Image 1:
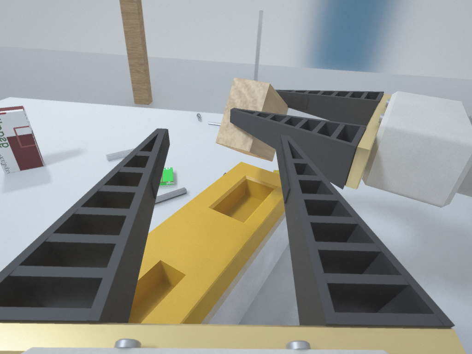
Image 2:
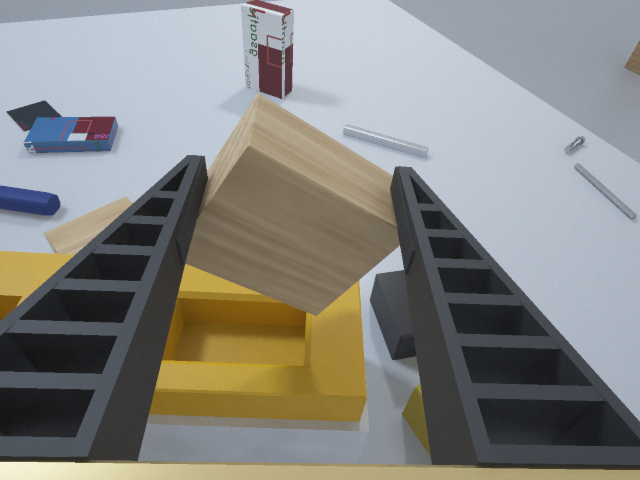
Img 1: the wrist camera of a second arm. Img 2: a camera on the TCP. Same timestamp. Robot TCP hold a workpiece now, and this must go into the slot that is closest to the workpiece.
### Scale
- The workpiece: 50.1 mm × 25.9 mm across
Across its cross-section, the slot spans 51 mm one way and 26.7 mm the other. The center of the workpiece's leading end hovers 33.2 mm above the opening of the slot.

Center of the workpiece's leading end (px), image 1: (246, 153)
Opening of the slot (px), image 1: (245, 196)
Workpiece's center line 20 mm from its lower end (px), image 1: (254, 126)
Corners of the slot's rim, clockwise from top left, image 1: (212, 207), (246, 176), (274, 186), (244, 220)
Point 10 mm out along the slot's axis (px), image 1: (246, 185)
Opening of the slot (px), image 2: (237, 327)
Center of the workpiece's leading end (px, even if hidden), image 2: (252, 258)
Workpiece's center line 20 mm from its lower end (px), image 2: (285, 221)
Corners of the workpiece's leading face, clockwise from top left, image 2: (189, 200), (314, 259), (314, 315), (171, 258)
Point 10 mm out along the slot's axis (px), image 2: (235, 311)
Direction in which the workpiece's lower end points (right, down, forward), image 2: [-0.58, 0.59, 0.56]
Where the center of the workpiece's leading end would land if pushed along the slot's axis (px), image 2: (256, 315)
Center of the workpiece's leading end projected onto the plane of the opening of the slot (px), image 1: (243, 190)
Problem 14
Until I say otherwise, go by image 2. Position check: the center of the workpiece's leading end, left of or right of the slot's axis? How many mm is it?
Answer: 7.3 mm right
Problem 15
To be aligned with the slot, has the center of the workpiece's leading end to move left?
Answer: Yes
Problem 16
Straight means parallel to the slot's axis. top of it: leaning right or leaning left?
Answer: right
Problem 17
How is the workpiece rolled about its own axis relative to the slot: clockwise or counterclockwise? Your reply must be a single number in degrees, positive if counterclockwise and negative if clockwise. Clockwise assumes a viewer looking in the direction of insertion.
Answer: 1
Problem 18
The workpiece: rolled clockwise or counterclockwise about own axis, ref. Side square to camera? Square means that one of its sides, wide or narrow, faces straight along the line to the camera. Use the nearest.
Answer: Counterclockwise
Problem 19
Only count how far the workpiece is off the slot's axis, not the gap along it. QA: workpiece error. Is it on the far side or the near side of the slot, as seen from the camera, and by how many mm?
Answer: Far side, 3.9 mm
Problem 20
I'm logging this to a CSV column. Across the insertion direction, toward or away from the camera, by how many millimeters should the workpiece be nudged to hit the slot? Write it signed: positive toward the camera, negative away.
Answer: 3.9
